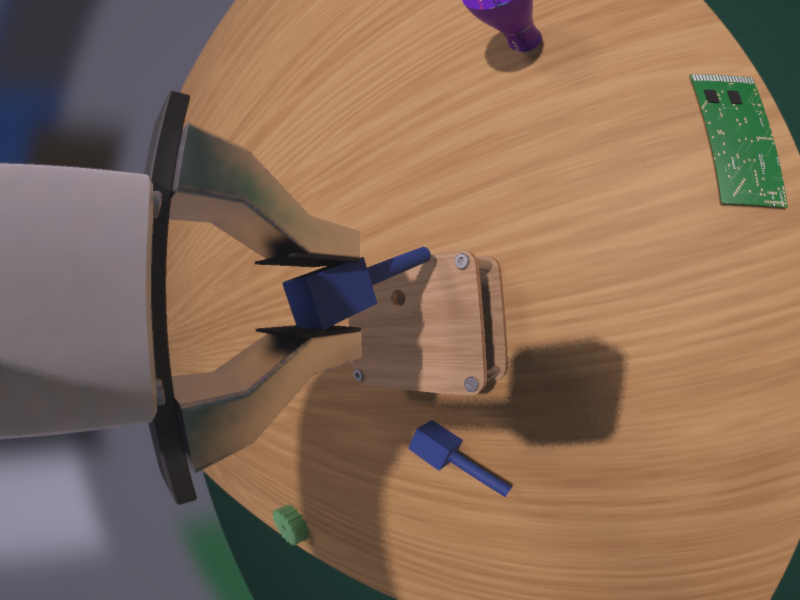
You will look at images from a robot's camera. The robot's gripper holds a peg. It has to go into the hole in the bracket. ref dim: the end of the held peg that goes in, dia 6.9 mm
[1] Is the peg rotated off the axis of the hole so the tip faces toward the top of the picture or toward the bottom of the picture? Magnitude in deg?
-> Up, 19 degrees
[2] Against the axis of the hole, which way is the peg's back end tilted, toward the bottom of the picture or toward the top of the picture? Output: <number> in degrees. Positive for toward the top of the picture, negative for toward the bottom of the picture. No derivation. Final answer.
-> -19
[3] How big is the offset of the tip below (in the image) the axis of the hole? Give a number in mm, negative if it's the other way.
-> -21
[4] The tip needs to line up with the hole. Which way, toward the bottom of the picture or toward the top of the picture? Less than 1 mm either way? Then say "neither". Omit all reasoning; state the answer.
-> Down
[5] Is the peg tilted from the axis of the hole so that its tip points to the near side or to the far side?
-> Near side
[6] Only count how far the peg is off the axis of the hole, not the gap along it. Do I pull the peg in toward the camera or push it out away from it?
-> Push it out away from the camera, 20 mm.
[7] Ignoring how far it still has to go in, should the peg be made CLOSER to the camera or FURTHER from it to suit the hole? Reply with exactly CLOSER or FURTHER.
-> FURTHER
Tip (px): (424, 254)
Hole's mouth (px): (398, 298)
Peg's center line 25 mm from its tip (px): (384, 270)
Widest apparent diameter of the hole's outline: 16 px
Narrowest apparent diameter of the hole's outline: 13 px
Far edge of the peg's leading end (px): (418, 254)
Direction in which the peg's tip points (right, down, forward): [0.66, -0.33, 0.68]
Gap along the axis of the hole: 8 mm
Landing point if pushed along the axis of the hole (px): (434, 256)
